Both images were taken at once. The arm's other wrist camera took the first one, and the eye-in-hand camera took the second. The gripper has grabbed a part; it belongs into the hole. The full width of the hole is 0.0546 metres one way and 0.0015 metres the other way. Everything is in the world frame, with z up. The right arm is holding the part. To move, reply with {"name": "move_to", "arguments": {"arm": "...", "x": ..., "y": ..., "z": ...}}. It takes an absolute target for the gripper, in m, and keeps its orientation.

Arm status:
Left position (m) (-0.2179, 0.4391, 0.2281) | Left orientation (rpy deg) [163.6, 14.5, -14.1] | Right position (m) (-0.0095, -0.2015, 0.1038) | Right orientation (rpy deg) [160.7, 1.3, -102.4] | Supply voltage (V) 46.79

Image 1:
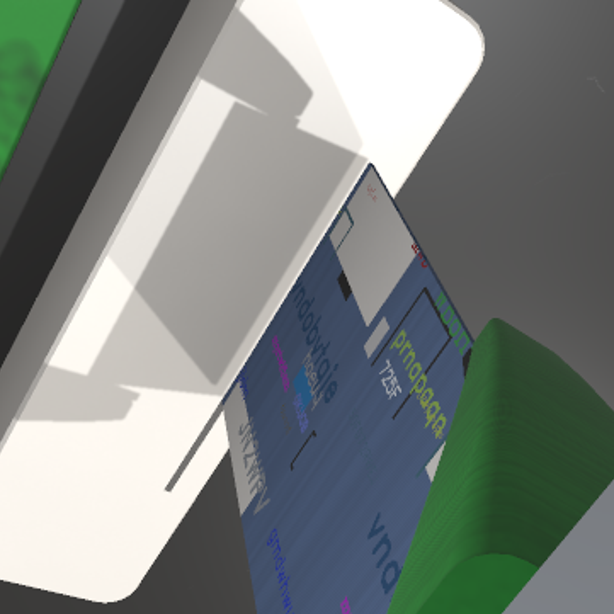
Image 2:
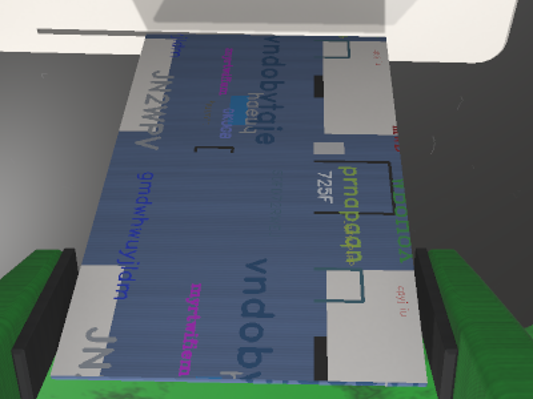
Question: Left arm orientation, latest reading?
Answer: [163.6, 14.5, -14.1]
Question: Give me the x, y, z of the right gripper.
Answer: (-0.0095, -0.2015, 0.1038)
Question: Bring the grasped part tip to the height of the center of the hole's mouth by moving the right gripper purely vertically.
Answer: {"name": "move_to", "arguments": {"arm": "right", "x": -0.0095, "y": -0.2015, "z": 0.1021}}
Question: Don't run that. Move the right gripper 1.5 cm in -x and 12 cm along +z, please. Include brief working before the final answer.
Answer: Now at (-0.0095, -0.2015, 0.1038)
Move by (-0.0150, 0.0000, 0.1200)
x: -0.0095 - 0.0150 = -0.0245
y: -0.2015 + 0.0000 = -0.2015
z: 0.1038 + 0.1200 = 0.2238
Answer: {"name": "move_to", "arguments": {"arm": "right", "x": -0.0245, "y": -0.2015, "z": 0.2238}}
